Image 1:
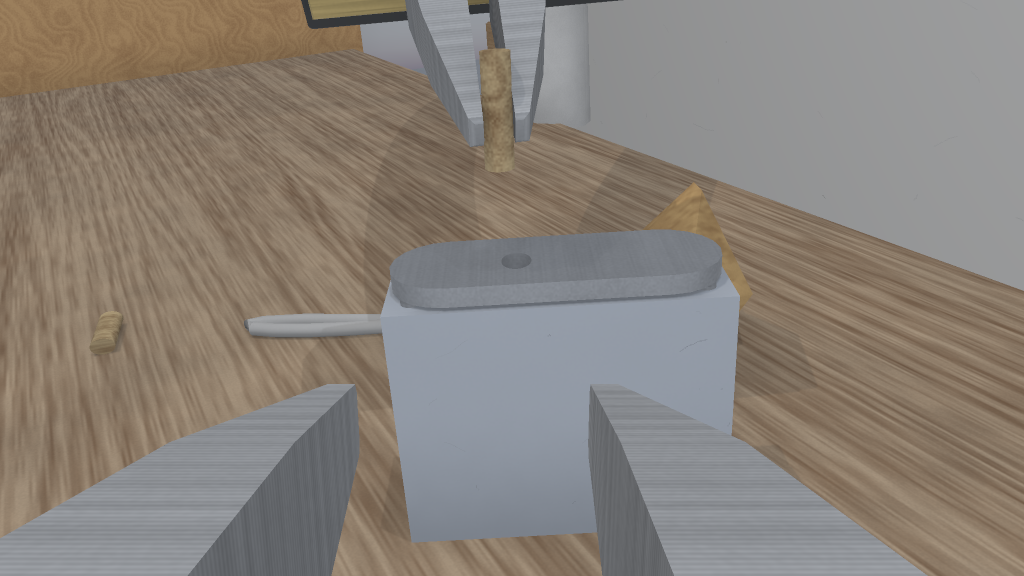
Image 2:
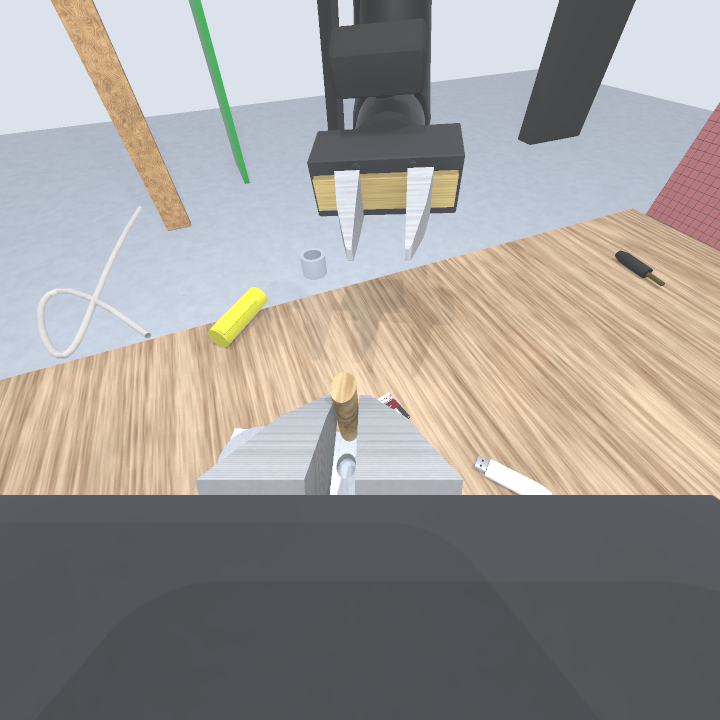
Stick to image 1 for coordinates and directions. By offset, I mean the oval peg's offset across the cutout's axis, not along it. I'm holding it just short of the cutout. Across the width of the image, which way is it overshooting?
To the left.

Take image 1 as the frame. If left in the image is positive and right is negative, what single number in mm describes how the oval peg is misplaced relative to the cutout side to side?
+2.5 mm

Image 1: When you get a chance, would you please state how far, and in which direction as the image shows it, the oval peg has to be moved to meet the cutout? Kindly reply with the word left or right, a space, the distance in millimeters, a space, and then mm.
right 2.5 mm

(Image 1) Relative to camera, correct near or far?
Far

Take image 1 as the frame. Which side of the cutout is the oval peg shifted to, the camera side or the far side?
The camera side, 3.2 mm.

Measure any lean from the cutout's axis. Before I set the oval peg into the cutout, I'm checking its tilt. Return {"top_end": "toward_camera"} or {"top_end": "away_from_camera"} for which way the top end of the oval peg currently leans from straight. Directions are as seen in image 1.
{"top_end": "away_from_camera"}

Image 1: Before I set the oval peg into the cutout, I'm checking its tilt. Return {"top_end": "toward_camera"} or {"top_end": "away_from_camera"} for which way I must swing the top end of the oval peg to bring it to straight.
{"top_end": "toward_camera"}

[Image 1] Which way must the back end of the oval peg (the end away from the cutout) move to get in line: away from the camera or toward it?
Toward it
